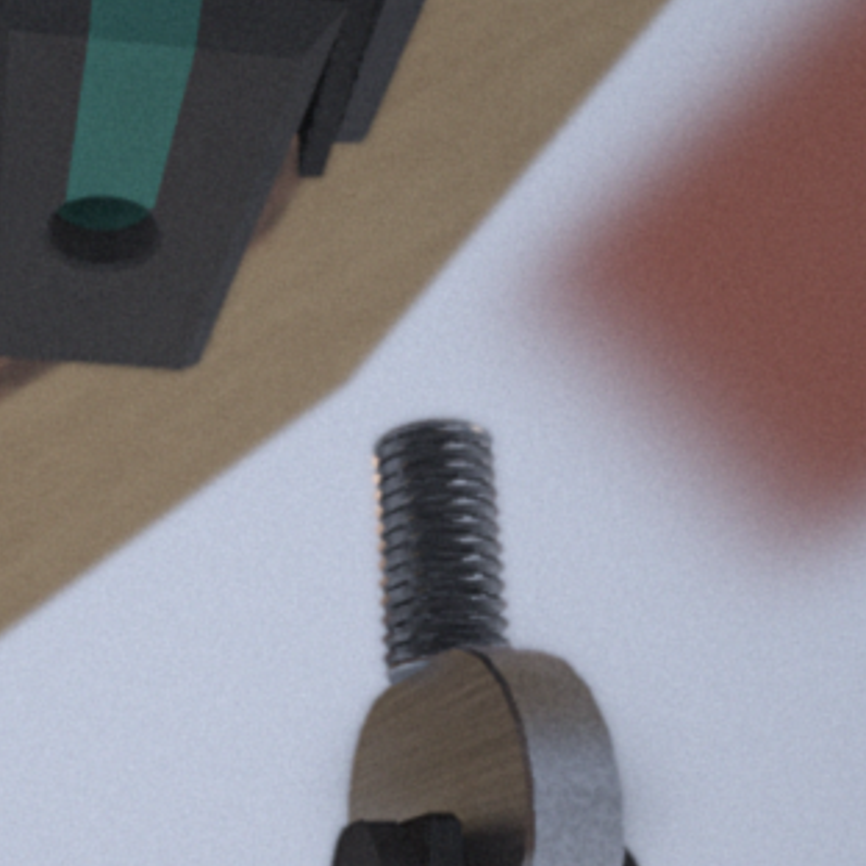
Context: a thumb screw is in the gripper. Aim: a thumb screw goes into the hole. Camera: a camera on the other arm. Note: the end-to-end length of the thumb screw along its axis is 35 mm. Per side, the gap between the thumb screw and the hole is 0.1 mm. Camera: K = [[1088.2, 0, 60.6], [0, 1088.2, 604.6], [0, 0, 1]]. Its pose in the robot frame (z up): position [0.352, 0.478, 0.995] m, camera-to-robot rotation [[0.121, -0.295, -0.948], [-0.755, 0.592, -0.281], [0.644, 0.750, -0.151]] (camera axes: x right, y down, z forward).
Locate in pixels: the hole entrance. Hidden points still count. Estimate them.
[101, 236]
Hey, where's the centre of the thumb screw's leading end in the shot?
[430, 442]
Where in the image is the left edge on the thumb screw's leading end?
[372, 445]
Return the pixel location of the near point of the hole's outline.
[93, 200]
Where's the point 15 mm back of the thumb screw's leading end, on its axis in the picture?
[446, 655]
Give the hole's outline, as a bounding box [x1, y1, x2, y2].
[46, 199, 157, 269]
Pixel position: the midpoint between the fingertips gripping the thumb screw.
[469, 827]
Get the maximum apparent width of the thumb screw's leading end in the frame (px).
119
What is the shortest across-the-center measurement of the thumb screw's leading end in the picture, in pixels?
50
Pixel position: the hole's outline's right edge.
[157, 231]
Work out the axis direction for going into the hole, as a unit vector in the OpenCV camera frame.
[0.04, -0.95, 0.30]
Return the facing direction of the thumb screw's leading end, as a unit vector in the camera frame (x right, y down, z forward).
[0.04, -0.95, 0.31]
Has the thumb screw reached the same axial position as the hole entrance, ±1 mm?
no
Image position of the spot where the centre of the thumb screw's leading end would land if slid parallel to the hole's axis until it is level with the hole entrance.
[415, 228]
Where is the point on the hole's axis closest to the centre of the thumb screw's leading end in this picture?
[95, 444]
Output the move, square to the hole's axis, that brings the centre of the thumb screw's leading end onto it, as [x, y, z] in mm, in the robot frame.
[-4.8, 16.4, -15.1]
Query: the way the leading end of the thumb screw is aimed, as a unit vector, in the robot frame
[-0.01, -0.68, -0.73]
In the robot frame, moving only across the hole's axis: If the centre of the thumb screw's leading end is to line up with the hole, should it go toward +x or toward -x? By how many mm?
4.8 mm -x
